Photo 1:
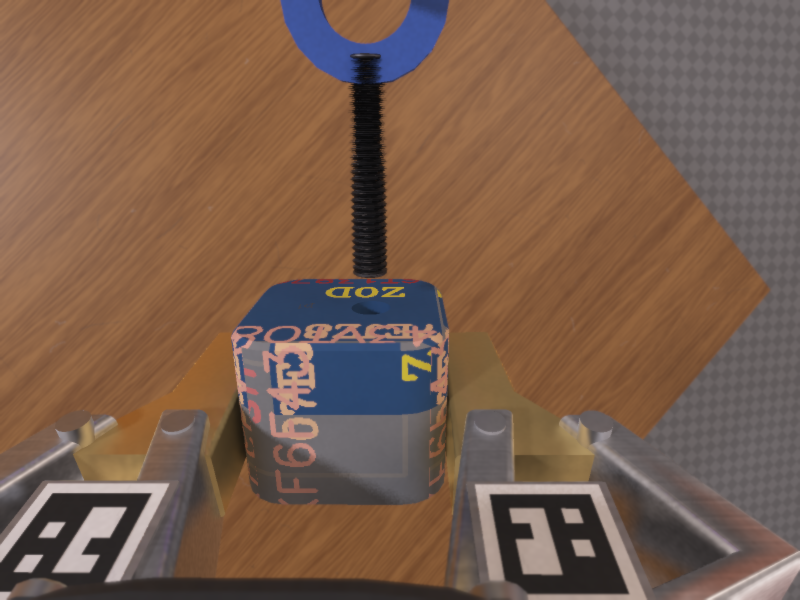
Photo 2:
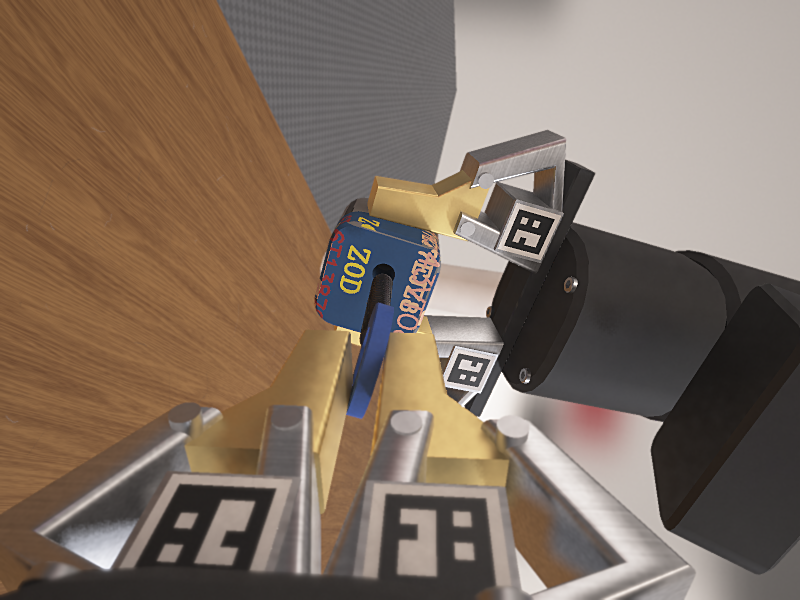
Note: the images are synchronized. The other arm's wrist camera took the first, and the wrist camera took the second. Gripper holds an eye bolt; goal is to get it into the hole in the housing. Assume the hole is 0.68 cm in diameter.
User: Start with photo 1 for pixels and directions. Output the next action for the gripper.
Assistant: It's lined up and straight, so slide it straight in.
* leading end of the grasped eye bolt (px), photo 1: [370, 273]
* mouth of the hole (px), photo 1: [371, 307]
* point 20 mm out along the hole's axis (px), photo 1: [368, 190]
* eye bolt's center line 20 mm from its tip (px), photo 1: [368, 150]
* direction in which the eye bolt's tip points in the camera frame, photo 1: [0.00, 0.94, 0.34]
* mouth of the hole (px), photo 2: [383, 274]
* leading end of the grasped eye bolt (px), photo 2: [382, 282]
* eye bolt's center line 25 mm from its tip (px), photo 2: [375, 323]
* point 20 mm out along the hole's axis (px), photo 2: [378, 303]
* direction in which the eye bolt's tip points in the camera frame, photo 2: [0.04, -0.42, 0.91]
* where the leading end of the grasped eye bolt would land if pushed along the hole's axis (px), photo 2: [384, 274]
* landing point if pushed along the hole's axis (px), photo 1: [371, 307]

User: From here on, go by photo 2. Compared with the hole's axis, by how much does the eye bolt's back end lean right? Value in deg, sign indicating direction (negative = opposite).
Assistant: 0
